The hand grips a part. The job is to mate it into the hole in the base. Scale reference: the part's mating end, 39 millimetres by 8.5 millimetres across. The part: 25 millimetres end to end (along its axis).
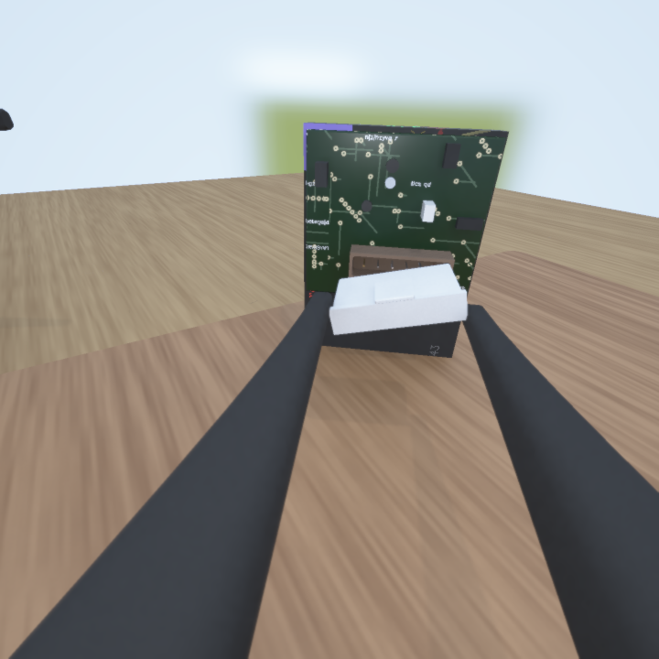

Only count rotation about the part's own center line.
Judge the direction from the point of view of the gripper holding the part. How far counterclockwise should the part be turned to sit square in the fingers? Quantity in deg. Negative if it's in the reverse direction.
-14
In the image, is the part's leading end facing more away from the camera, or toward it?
Away
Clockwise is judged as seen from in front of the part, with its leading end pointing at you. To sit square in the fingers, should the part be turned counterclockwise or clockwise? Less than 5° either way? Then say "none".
Counterclockwise
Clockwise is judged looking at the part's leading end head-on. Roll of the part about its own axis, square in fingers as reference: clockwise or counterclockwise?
Clockwise
